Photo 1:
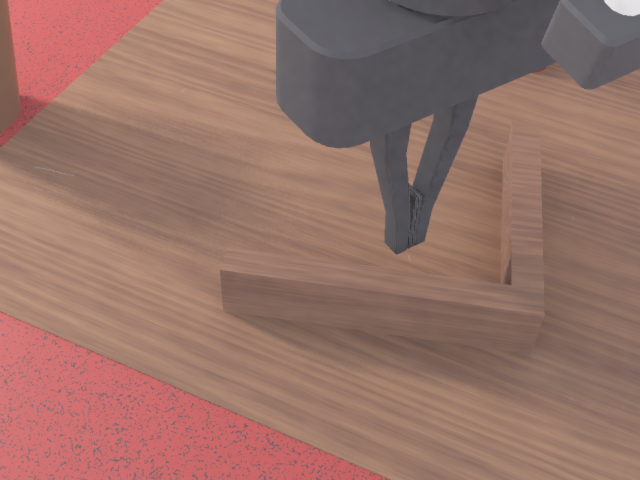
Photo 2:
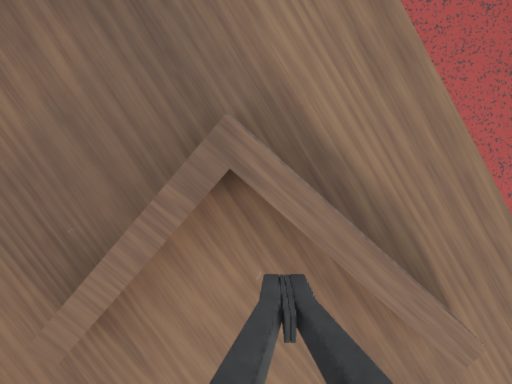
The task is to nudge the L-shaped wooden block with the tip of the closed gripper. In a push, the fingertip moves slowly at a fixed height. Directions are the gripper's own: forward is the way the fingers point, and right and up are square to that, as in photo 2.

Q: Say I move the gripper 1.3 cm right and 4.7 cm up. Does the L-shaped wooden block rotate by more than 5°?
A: Yes.

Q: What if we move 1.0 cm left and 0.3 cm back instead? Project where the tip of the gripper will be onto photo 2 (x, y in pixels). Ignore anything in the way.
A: (264, 288)

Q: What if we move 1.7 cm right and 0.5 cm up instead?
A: (320, 275)

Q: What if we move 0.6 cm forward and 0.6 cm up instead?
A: (283, 269)
